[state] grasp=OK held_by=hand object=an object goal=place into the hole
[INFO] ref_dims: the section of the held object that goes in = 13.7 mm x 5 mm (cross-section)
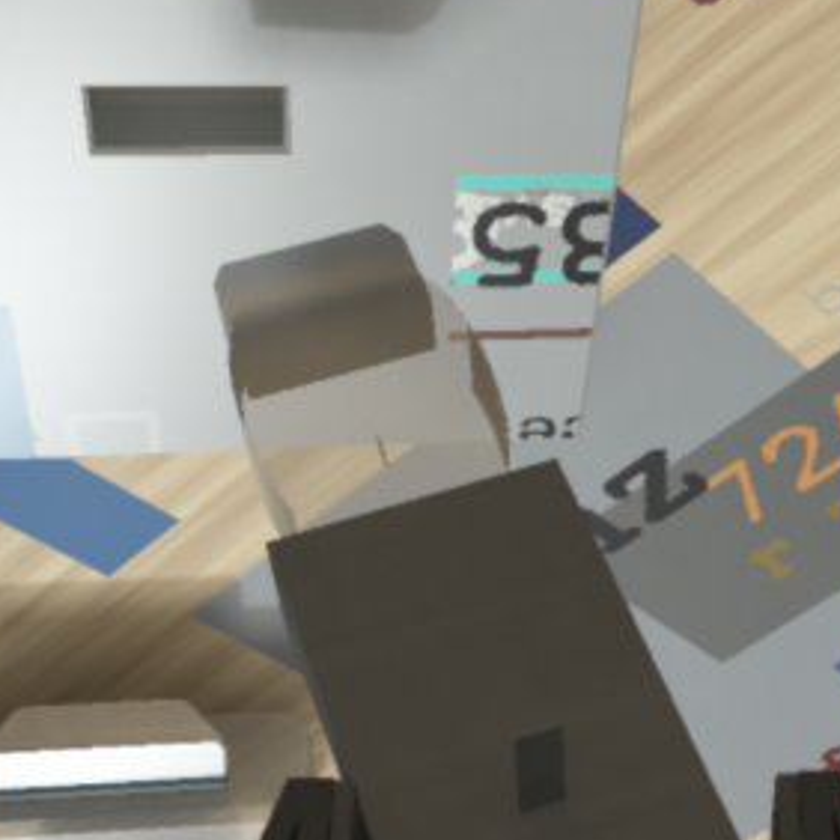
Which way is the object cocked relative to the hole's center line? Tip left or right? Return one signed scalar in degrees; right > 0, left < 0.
-12

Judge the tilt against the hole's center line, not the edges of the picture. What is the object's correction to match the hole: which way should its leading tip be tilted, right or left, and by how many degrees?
Right, 12 degrees

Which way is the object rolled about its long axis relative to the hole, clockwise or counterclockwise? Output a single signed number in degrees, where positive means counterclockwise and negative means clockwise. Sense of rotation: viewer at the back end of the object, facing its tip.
7

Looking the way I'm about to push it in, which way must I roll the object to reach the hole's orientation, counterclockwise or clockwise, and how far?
Clockwise, 7°.

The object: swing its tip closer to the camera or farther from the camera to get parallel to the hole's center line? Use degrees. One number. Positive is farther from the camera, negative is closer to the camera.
1

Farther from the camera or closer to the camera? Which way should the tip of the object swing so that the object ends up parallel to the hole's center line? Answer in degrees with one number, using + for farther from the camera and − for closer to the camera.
1

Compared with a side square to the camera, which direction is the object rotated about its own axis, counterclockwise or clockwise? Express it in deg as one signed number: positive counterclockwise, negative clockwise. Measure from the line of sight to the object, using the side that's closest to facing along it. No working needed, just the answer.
-9
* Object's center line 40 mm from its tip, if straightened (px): (354, 717)
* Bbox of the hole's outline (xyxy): [87, 90, 285, 151]

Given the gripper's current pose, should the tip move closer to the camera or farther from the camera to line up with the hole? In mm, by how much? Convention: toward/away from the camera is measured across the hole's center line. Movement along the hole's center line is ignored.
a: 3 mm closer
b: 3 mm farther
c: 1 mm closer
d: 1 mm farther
a

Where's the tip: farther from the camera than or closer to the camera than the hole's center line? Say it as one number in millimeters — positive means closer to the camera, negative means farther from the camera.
-3
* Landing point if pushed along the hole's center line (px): (292, 149)
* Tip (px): (305, 266)
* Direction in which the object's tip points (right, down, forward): [-0.35, -0.78, 0.52]
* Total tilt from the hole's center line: 12°
